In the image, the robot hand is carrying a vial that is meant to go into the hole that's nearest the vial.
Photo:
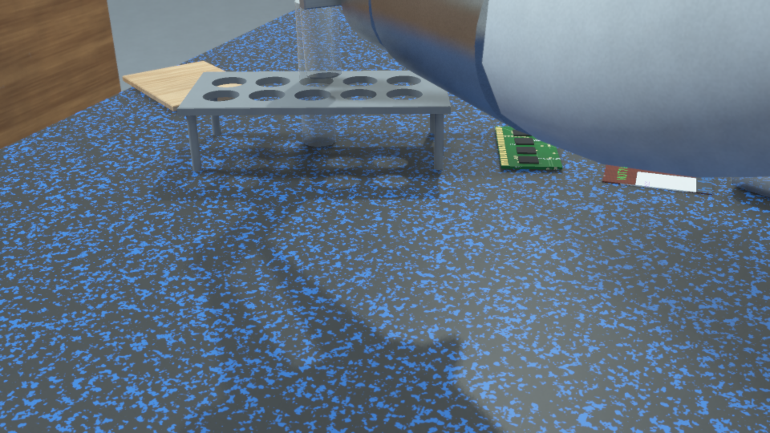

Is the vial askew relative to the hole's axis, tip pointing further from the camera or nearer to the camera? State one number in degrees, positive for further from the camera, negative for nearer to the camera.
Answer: -5

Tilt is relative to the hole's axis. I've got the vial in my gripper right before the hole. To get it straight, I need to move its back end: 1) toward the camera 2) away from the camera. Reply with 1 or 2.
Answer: 1

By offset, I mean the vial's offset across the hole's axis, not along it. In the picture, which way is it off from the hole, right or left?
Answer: right

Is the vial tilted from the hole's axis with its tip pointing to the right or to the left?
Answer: right

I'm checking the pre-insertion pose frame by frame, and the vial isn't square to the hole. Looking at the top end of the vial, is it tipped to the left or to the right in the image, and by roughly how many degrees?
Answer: To the left, about 2°
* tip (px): [324, 75]
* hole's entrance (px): [312, 94]
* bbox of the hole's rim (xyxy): [294, 89, 330, 100]
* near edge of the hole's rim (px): [312, 100]
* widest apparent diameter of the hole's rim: 37 px
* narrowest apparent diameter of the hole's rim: 11 px
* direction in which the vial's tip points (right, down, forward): [0.06, 0.93, 0.36]
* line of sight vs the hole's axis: 72°
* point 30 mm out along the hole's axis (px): [309, 40]
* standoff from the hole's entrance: 10 mm
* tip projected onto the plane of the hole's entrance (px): [324, 93]
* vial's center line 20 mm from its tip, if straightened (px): [322, 38]
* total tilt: 6°
